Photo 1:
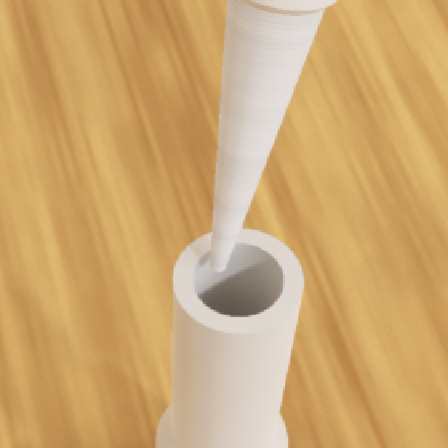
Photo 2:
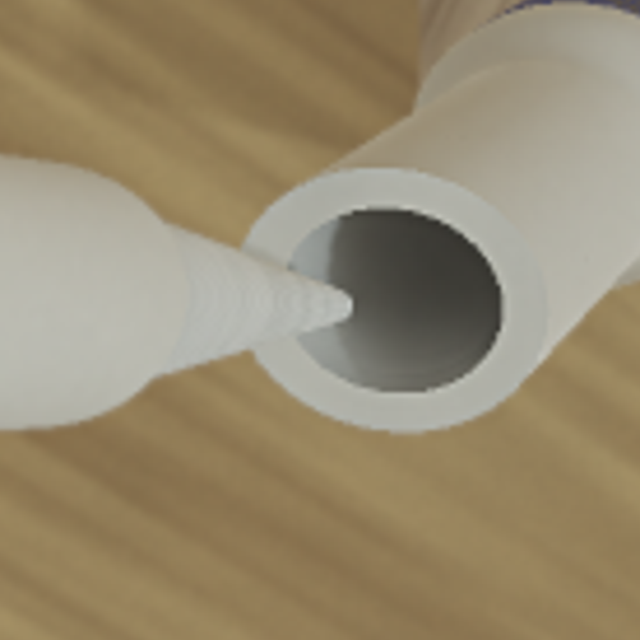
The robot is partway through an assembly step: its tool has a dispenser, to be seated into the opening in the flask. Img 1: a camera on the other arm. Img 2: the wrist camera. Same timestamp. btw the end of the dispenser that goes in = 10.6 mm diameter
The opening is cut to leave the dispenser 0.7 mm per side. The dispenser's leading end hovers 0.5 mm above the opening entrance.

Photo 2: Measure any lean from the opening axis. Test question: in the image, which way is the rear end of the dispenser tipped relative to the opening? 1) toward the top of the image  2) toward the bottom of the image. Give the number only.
1

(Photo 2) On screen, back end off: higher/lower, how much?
Higher, 16°

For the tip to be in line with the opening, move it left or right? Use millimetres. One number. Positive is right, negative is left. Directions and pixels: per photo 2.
3

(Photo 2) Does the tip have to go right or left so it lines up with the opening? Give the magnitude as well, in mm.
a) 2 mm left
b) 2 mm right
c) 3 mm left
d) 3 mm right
d
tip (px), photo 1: (217,266)
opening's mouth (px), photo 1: (238,279)
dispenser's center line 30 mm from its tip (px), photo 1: (266,45)
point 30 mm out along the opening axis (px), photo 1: (256,101)
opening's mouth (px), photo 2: (394,301)
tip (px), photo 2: (333,305)
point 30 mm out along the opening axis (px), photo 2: (207,456)
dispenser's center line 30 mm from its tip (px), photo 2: (101,296)
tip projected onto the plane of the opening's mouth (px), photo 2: (335,303)
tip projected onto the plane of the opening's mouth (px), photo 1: (217,268)

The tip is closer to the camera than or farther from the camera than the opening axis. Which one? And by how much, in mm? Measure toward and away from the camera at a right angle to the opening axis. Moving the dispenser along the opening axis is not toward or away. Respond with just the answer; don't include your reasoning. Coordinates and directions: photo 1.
farther, 1 mm

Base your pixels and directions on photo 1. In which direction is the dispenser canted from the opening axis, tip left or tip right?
left

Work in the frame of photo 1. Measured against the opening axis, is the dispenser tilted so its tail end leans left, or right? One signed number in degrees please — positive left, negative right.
-7
